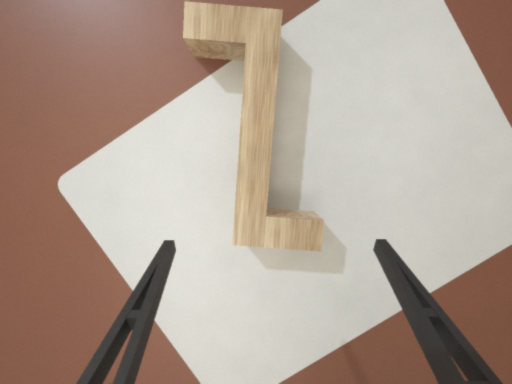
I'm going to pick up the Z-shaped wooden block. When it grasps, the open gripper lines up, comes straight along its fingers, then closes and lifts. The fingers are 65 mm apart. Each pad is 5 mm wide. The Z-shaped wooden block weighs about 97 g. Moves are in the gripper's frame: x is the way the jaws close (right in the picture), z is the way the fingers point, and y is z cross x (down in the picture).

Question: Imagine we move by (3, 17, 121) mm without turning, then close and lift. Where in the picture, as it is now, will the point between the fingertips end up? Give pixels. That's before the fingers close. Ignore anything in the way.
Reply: (267, 147)

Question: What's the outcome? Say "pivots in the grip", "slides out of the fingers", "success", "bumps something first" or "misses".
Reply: success

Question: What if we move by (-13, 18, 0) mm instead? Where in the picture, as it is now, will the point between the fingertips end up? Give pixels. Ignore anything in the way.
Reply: (237, 283)

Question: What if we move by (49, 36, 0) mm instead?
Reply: (397, 313)

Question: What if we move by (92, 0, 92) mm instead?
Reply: (420, 139)

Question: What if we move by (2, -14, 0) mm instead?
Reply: (282, 210)

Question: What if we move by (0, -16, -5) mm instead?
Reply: (278, 215)

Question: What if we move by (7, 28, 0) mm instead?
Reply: (292, 301)

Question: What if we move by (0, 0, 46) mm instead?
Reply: (268, 176)
